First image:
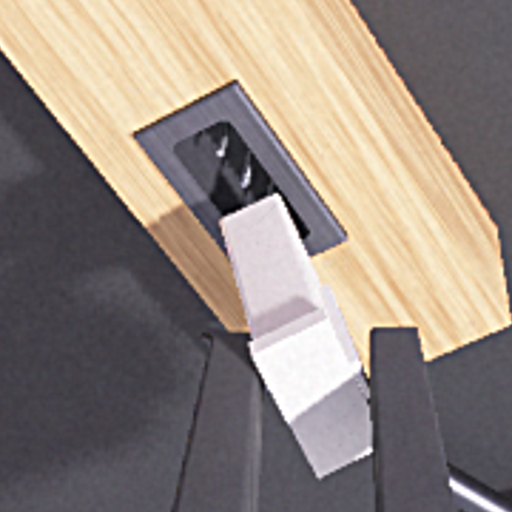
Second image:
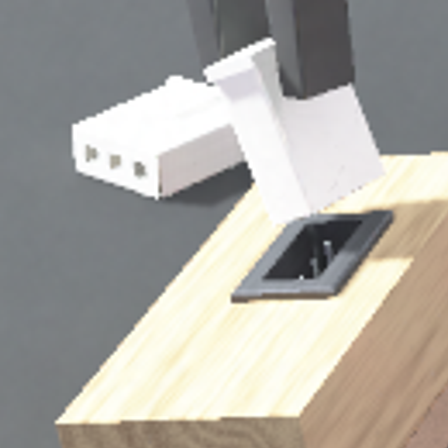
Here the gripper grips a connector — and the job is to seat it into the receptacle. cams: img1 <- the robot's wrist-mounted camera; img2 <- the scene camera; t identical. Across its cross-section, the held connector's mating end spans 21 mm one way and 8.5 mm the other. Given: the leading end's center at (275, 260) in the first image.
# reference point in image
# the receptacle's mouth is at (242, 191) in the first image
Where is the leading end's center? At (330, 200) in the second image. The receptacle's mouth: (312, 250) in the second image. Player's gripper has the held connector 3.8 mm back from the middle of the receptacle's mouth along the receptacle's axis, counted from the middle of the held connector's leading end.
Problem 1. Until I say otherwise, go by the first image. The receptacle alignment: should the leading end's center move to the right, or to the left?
Left

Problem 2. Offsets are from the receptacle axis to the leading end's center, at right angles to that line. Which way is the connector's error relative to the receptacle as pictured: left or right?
Right

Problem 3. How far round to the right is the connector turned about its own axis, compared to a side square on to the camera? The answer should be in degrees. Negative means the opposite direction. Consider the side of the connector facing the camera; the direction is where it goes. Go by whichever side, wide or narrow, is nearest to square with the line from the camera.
-5.7

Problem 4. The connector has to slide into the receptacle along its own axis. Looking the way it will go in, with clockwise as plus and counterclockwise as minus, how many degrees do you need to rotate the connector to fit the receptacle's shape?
-11.9°

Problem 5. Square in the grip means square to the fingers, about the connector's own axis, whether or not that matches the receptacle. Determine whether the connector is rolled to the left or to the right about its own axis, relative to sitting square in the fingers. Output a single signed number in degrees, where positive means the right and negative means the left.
-18.1

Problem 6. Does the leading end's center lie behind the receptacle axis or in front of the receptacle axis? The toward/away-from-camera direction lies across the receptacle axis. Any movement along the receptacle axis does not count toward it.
Behind
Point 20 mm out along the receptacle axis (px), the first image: (220, 290)
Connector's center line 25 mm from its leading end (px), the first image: (321, 398)
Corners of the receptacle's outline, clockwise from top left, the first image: (169, 146), (227, 117), (313, 234), (257, 261)
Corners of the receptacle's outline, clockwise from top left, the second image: (307, 222), (364, 219), (318, 278), (259, 281)
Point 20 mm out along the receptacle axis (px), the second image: (286, 126)
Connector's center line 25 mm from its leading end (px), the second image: (269, 45)
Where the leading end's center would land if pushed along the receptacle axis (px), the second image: (335, 223)
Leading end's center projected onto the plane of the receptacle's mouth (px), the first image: (277, 243)
